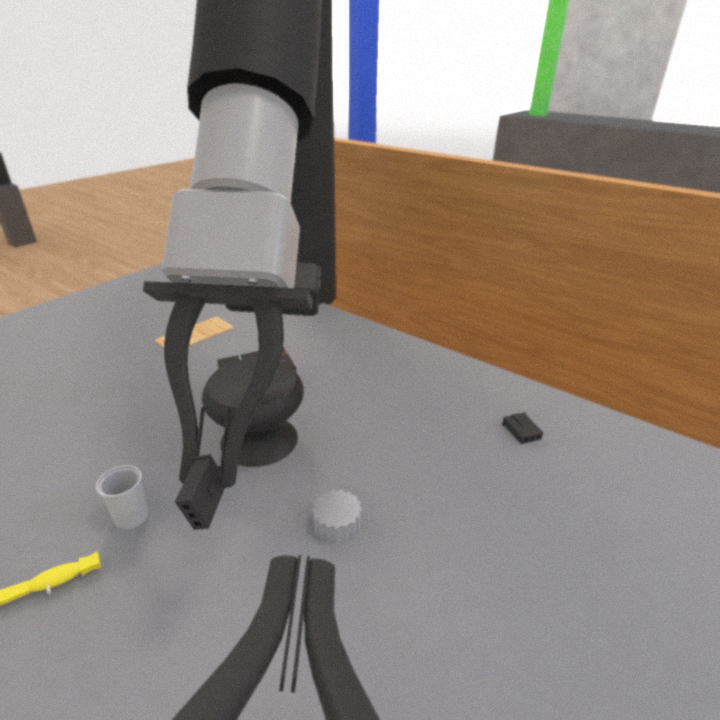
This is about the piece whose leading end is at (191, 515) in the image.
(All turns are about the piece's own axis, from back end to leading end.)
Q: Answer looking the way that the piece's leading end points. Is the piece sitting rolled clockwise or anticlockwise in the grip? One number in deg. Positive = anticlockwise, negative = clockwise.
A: -15

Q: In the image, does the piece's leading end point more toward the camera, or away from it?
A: toward

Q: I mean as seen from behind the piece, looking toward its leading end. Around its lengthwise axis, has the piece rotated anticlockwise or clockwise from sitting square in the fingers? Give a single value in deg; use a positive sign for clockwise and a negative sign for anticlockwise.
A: 15

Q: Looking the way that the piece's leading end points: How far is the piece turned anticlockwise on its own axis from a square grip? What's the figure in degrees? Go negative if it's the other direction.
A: -15

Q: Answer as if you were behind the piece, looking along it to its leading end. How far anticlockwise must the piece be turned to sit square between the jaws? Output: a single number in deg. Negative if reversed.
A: 15
